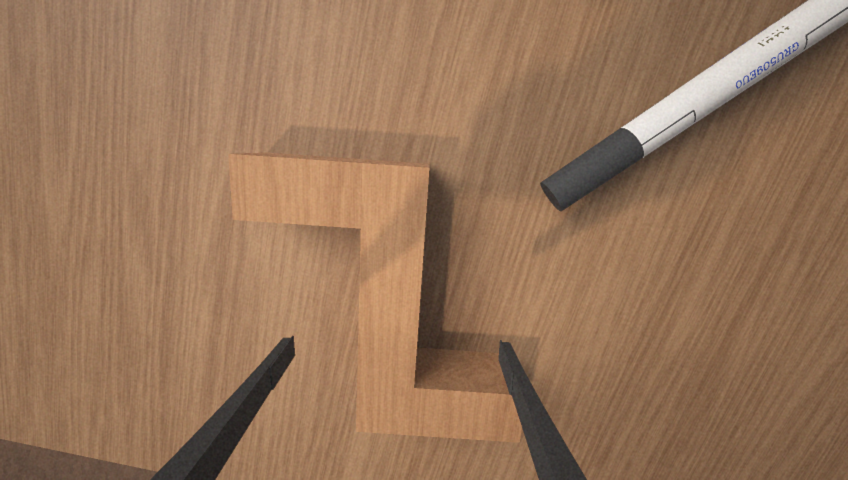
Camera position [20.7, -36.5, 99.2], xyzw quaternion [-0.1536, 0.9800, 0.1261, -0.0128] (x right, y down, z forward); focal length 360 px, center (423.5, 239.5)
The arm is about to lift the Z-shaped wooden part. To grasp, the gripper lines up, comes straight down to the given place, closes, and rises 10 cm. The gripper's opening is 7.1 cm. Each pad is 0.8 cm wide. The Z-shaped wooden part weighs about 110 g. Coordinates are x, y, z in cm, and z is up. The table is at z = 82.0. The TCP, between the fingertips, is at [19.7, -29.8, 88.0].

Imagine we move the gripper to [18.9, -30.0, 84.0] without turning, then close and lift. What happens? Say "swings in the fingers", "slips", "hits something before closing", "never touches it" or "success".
success

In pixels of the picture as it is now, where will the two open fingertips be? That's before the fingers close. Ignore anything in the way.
[345, 298] and [501, 301]

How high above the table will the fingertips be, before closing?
2.0 cm

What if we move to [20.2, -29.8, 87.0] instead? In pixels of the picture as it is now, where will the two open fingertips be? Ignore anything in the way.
[292, 327] and [481, 330]

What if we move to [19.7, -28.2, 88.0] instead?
[285, 383] and [483, 387]
